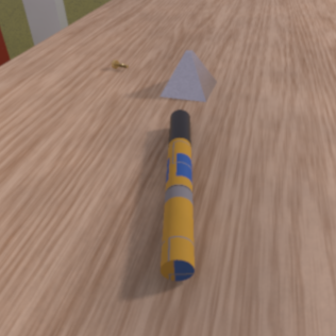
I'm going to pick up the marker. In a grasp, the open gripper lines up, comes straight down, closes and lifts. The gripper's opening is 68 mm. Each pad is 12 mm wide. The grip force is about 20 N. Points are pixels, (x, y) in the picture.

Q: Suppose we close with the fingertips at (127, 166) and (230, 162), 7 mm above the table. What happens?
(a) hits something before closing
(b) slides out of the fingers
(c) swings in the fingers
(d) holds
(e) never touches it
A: d
